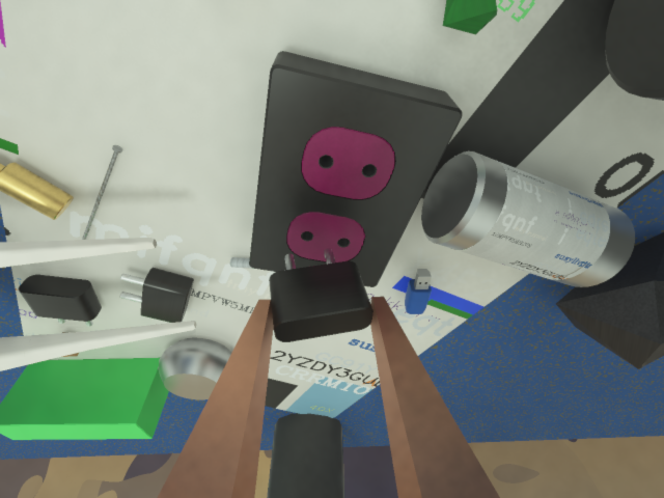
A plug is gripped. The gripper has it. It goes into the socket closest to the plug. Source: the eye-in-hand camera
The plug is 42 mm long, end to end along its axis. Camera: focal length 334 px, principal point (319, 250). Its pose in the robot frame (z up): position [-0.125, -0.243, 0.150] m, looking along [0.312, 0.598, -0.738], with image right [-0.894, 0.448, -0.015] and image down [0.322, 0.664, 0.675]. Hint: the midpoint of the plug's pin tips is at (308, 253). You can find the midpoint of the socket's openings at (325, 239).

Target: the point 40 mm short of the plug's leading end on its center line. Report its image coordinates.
(324, 322)
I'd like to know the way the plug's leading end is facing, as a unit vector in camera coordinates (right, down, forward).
[-0.18, -0.69, 0.70]
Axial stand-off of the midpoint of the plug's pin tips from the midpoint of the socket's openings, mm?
10.2 mm
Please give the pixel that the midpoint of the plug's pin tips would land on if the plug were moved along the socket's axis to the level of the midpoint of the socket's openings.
(309, 239)
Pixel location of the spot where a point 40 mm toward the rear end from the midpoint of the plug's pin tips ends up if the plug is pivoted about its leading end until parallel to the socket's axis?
(304, 322)
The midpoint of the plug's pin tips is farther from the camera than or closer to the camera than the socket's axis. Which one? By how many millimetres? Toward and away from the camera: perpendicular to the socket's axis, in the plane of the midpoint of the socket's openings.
Farther, 0.6 mm
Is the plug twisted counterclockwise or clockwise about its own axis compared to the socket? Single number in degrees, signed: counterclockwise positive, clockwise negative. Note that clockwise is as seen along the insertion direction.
14
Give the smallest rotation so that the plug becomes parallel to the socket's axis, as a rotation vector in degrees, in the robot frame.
[7, 9, 0]
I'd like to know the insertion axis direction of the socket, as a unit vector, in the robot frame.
[0.00, 0.00, -1.00]
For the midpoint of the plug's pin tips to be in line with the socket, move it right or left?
Right
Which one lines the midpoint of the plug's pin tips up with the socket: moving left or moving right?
Right
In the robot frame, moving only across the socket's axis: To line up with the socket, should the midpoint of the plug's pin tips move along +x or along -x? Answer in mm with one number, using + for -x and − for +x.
7.6
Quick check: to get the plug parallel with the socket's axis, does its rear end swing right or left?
Left
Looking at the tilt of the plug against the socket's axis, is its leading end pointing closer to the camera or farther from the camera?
Closer
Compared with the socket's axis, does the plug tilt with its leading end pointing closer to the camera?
Yes
